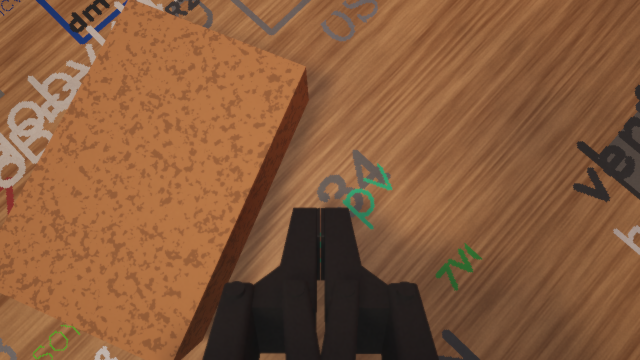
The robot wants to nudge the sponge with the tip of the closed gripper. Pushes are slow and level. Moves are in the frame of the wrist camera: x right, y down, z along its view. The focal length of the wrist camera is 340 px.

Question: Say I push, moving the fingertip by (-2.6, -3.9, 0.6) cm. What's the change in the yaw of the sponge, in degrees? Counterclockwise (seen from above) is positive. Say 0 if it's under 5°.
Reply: 11
